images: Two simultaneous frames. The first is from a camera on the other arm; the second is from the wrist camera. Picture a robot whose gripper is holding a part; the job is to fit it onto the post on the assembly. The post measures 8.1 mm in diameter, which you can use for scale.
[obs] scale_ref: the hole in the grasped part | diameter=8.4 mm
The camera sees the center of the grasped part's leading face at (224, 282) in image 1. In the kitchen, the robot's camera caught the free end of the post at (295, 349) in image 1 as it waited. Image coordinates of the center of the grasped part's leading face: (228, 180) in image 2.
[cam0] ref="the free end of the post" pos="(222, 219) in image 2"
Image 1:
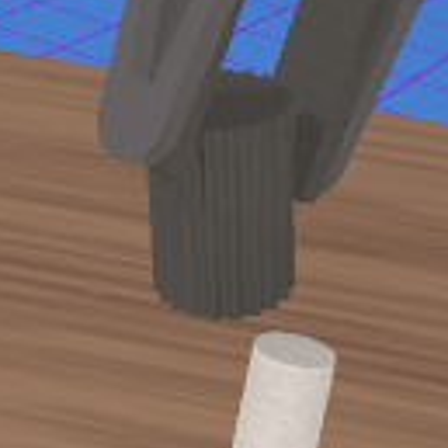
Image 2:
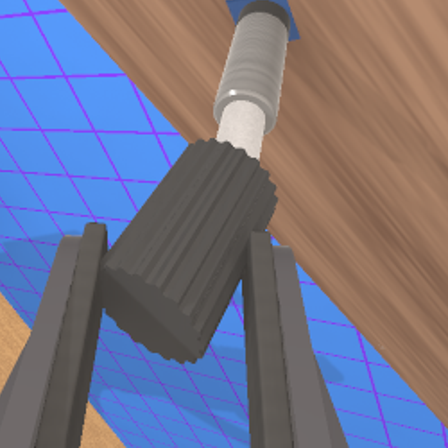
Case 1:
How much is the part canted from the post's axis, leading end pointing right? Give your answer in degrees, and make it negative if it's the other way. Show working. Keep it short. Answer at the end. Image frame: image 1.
Leading end at (224, 282)
20 mm back along its center line: (218, 106)
If it were straight, that would be at (260, 97)
The difference has a component of 38.2 px left
At about 10.16 px/mm, that's 38.2 / 10.16 = 3.8 mm
Its tail end leans asin(3.8 / 20) = 11° that way, so its leading end points right
Answer: 11
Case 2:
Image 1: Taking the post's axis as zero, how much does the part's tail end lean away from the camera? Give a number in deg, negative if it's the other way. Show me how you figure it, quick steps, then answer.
If it were straight, the part would be seen about 70° from end-on
It's seen about 59° from end-on
Its tail end leans 70 - 59 = 11° toward the camera, so its leading end points away from the camera
Answer: -11
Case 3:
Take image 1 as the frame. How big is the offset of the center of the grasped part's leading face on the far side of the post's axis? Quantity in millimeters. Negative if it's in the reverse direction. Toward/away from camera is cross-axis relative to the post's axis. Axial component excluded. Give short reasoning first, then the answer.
Image 1: leading end at (224, 282), post at (295, 349)
Image 2: leading end at (228, 180), post at (222, 219)
Let g be the gap along the axis, d the offset away from image 1's camera, and s the offset to the right in image 1
s ≈ -8.3 mm
In image 1 it looks 5.1 mm out along the axis: 0.93 g + 0.38 d + 0.01 s = 5.1
In image 2 it looks -5.1 mm out along the axis: 0.81 g - 0.43 d + 0.4 s = -5.1
Solving: g = 2.2 mm, d = 8.3 mm
Answer: 8.3
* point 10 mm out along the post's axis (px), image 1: (315, 254)
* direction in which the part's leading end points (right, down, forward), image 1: [0.06, 0.90, 0.42]
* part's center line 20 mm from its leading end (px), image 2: (148, 309)
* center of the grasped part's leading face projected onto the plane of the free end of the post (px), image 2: (230, 168)
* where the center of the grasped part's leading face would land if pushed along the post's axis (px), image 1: (220, 301)
